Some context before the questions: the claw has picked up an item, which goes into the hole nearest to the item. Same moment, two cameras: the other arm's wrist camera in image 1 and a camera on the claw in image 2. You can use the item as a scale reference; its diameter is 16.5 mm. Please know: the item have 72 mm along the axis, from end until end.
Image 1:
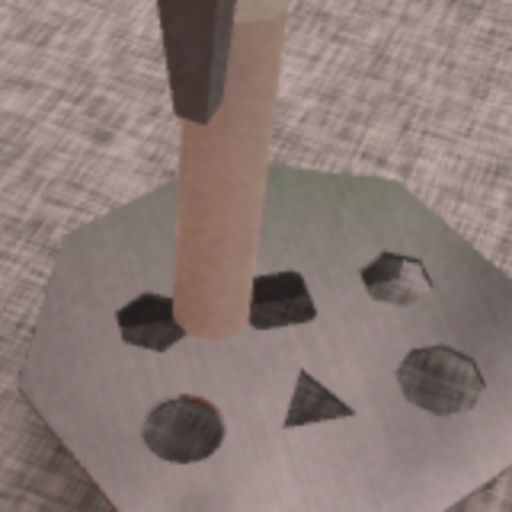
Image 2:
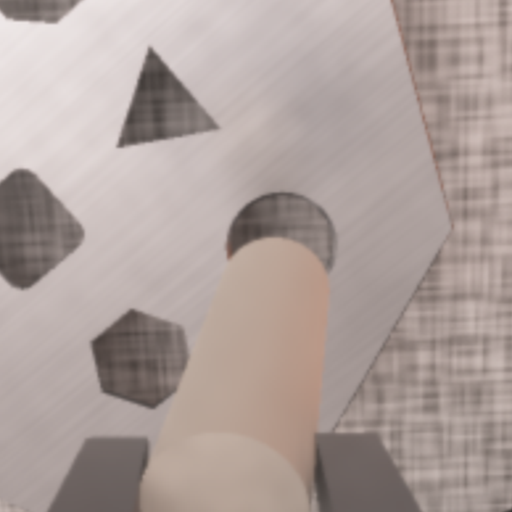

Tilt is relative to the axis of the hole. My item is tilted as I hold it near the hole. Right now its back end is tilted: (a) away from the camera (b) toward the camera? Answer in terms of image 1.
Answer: a
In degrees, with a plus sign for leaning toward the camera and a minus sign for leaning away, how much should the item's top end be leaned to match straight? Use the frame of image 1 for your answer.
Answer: +4°
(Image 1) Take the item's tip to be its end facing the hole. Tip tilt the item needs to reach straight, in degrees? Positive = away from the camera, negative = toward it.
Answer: +4°
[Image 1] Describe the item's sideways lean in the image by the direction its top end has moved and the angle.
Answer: Right, 2°
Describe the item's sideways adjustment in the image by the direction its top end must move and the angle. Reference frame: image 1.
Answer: Left, 2°
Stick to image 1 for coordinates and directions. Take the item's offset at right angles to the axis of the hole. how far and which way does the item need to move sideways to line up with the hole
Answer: 6 mm left
